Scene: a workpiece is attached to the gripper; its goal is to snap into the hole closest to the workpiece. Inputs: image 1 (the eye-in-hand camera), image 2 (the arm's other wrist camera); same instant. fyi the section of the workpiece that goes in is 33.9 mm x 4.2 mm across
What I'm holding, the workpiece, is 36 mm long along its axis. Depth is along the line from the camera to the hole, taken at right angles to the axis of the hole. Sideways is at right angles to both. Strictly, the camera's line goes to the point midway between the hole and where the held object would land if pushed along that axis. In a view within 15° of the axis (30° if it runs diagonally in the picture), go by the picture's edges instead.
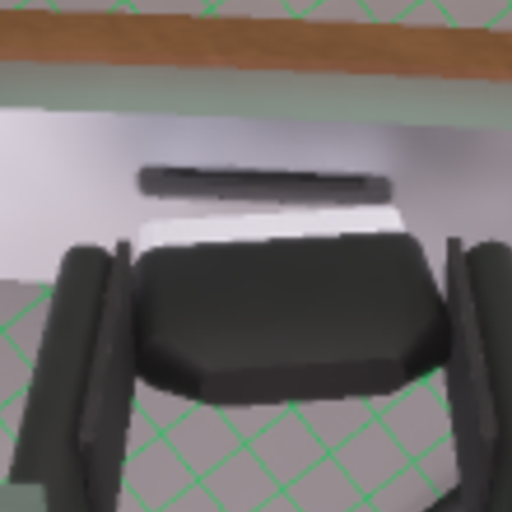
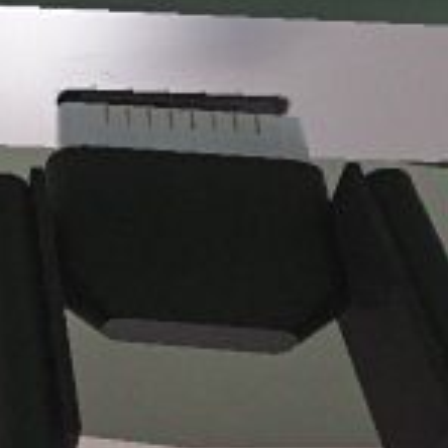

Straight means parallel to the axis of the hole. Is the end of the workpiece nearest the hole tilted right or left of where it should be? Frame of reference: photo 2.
right
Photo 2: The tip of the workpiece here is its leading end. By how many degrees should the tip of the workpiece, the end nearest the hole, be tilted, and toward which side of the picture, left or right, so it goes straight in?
6° to the left
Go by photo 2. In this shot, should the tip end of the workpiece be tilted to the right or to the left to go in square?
It should be tilted to the left.
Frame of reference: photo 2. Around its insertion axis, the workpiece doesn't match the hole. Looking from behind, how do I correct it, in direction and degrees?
Clockwise by 3°
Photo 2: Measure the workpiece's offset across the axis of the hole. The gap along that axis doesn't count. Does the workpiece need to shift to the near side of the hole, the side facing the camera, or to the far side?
far
